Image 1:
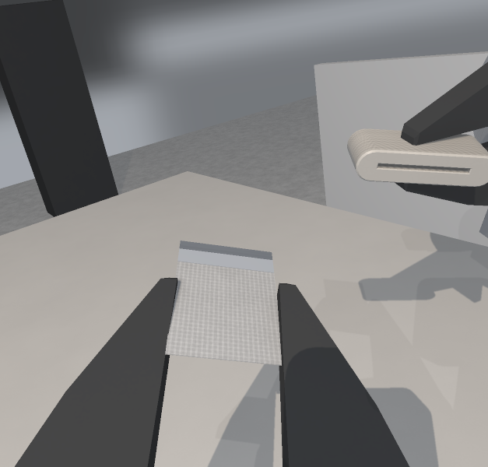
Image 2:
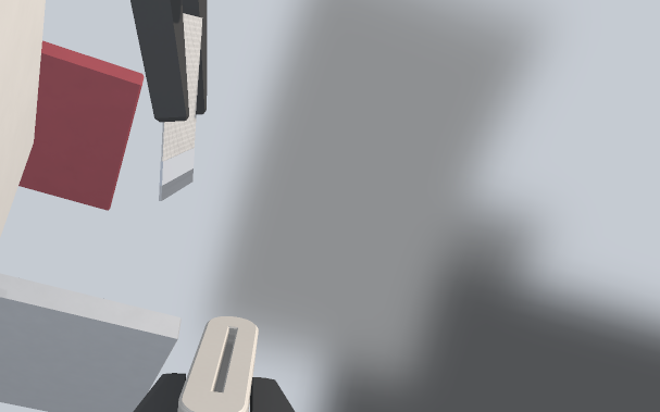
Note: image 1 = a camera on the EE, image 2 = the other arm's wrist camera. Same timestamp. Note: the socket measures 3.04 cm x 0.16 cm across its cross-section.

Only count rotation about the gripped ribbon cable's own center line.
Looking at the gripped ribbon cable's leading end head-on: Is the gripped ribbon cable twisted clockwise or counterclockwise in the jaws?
counterclockwise
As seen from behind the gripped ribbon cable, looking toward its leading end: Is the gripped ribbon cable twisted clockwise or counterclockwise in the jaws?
clockwise
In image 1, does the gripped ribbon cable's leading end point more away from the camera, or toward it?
away
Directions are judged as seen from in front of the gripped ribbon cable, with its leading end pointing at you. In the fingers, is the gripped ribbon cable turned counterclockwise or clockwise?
counterclockwise
